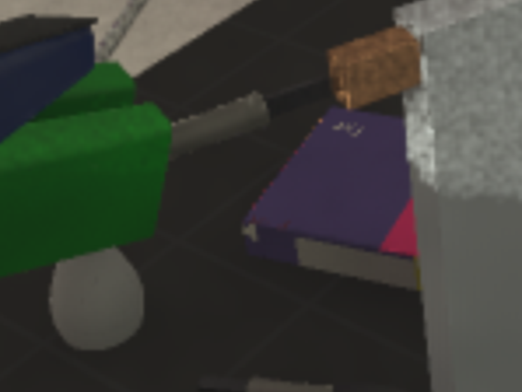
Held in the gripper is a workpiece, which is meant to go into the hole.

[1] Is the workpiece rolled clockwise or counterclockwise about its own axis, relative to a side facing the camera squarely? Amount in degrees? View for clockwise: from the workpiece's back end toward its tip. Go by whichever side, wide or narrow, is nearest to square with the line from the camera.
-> Can't tell exactly from this view: somewhere between 52° clockwise and 21° counterclockwise. I'd look again from closer, or from another side.
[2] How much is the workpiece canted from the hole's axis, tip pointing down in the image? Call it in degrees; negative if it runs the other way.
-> 0
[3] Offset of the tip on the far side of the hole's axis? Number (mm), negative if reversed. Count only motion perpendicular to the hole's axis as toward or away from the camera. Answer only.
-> 0
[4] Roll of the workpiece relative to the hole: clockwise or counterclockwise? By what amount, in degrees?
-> Hard to tell from this view: probably between 50° clockwise and 23° counterclockwise. A closer look or another angle would help.
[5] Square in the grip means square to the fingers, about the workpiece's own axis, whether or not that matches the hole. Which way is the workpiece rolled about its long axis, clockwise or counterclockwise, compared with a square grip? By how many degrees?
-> Unclear from this view: probably between 47° clockwise and 26° counterclockwise. I'd look again from closer, or from another side.
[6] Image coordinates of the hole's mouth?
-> (337, 80)
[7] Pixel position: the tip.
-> (328, 85)
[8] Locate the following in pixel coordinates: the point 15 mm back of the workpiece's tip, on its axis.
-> (253, 112)
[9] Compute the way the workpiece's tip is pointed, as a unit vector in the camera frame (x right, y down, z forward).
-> [0.88, -0.29, 0.38]
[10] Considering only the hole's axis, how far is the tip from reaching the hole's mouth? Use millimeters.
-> 2 mm
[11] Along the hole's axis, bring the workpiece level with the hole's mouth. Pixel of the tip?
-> (337, 81)
